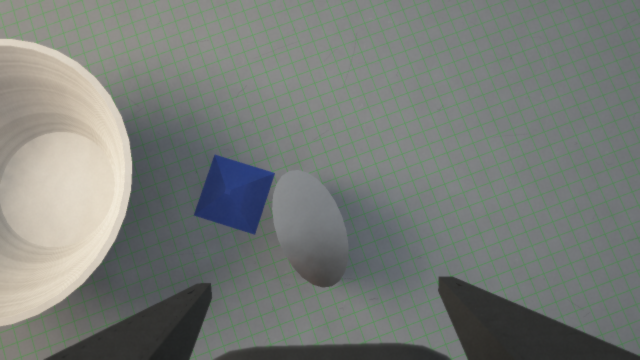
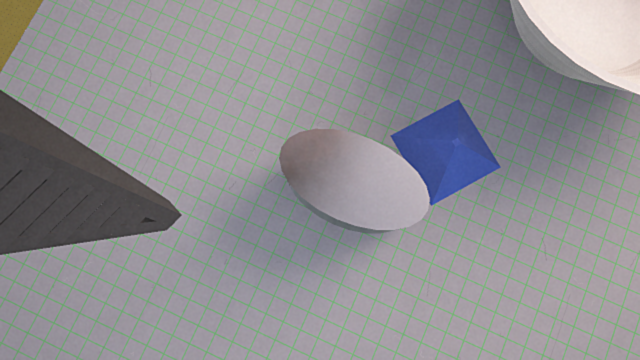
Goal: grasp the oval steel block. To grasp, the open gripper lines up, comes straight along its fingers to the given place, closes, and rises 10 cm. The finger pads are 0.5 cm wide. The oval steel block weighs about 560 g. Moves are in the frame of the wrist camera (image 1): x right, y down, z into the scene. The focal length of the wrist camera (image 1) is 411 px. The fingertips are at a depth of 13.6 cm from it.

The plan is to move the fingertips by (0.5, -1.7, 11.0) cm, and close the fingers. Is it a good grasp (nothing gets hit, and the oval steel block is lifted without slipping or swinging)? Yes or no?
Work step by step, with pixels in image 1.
Open fingertips: (269, 212) and (394, 208)
Their height above the table: 1.1 cm
Way in: clear.
The fingers overlap it by 3.2 cm from their tips.
Width at the pads: 3.6 cm
Once gripped, the pads press on it head-on.
Weight: about 560 g
Center of mass: (311, 227)
The pads can hold that.
Answer: Yes

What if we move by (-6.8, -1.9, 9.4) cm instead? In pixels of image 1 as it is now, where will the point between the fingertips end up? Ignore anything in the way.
(201, 210)

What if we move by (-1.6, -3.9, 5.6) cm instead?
(288, 172)
